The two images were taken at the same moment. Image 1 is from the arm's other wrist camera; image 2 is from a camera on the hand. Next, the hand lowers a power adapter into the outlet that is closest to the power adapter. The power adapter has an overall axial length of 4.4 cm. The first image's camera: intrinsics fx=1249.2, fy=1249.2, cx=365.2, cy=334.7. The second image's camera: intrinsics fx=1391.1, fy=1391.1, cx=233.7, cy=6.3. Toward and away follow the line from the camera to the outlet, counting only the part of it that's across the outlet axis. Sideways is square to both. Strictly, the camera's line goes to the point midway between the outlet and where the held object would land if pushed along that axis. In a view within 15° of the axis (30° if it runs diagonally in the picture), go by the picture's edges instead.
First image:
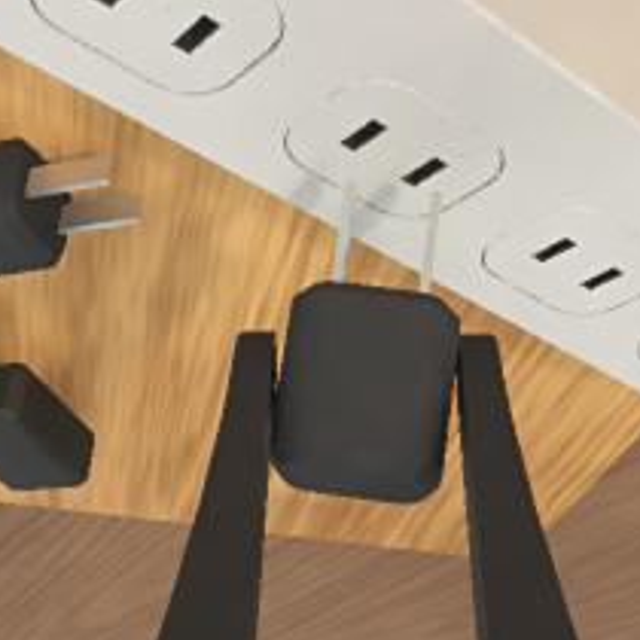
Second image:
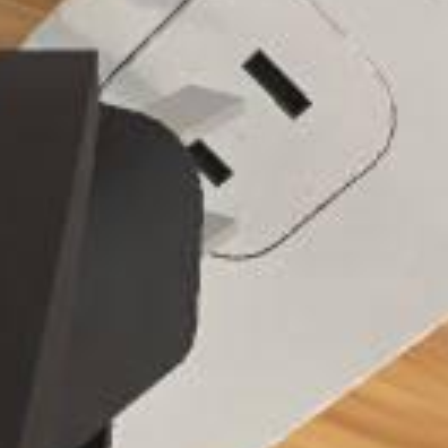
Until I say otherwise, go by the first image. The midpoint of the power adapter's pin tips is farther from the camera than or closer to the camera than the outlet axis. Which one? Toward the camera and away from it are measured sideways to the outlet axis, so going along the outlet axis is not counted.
closer
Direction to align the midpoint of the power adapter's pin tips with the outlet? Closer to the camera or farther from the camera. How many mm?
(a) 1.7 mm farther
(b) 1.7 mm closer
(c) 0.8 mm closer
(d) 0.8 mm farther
d
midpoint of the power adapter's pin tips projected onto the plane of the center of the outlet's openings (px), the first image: (395, 151)
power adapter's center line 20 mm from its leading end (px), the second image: (97, 229)
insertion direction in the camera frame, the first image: [0.04, -0.86, 0.50]
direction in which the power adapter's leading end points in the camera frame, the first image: [0.13, -0.93, 0.34]
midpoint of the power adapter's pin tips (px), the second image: (215, 157)
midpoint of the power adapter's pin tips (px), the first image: (393, 195)
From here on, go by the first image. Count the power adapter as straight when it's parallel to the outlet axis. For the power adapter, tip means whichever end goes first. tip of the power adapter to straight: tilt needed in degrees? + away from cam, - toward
+10.2°
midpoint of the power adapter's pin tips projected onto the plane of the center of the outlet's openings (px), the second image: (244, 122)
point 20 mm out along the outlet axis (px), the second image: (162, 210)
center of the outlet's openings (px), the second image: (237, 120)
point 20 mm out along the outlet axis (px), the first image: (391, 263)
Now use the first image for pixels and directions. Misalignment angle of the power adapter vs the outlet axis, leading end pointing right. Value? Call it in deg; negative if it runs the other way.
5.7
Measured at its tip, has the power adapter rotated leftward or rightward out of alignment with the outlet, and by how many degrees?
Rightward, 5.7°
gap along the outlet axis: 8.4 mm
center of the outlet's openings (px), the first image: (394, 154)
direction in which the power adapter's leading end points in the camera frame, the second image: [0.50, -0.22, 0.84]
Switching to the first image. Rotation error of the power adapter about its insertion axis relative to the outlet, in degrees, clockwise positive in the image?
-41.0
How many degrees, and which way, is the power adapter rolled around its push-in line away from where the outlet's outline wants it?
41.0° counterclockwise.
